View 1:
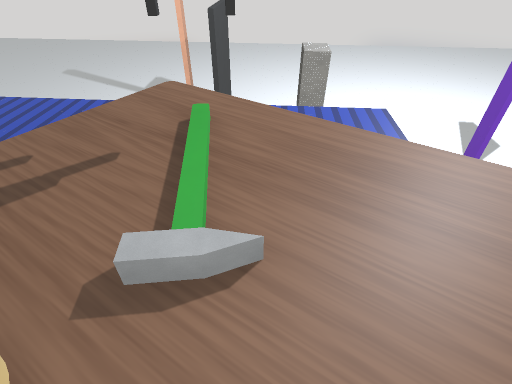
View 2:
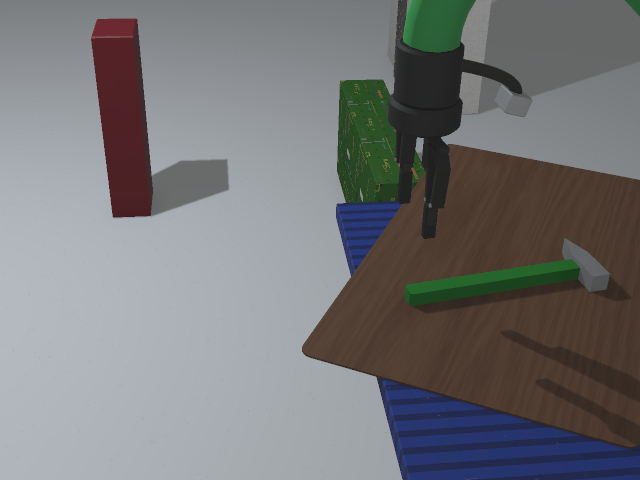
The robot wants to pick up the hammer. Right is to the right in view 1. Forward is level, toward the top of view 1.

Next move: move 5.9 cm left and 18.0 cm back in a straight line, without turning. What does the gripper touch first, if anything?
Nothing
